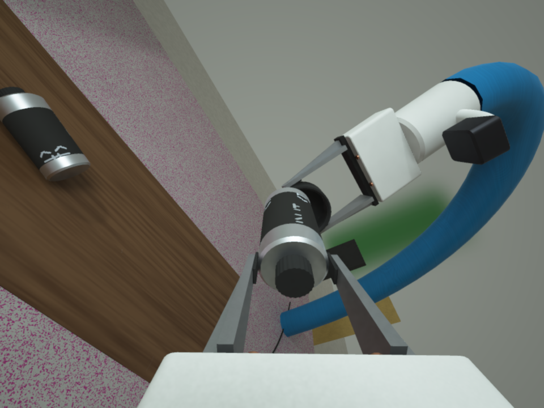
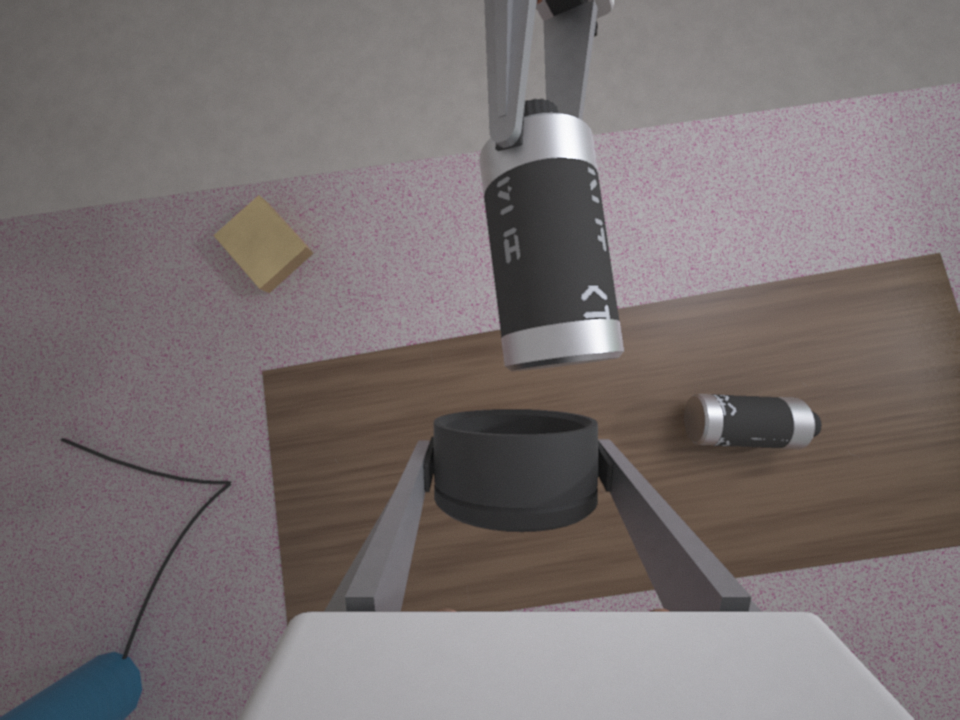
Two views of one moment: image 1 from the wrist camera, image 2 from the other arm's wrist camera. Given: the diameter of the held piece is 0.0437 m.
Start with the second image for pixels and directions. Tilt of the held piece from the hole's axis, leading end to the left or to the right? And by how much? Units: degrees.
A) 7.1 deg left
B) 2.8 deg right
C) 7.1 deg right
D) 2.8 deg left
C

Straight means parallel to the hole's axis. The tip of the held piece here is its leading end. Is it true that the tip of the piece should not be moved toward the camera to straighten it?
Yes

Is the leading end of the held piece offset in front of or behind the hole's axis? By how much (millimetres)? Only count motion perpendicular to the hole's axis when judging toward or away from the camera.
Behind, 12.4 mm

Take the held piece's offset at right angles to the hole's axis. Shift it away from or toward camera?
Toward
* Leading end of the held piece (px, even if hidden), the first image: (287, 208)
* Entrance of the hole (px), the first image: (304, 212)
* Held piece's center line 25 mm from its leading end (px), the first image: (288, 220)
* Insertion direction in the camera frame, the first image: [0.02, -0.28, 0.96]
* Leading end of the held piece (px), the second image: (563, 364)
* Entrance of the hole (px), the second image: (514, 419)
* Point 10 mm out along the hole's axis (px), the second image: (514, 391)
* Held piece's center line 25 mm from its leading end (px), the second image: (554, 299)
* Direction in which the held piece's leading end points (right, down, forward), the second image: [0.12, 0.99, -0.06]
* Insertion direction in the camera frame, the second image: [0.01, 1.00, 0.01]
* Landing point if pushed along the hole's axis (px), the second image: (563, 415)
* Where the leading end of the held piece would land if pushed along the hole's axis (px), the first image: (286, 202)

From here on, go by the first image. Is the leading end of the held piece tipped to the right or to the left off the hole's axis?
Right

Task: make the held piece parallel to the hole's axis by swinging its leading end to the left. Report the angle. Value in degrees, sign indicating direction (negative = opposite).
2.4
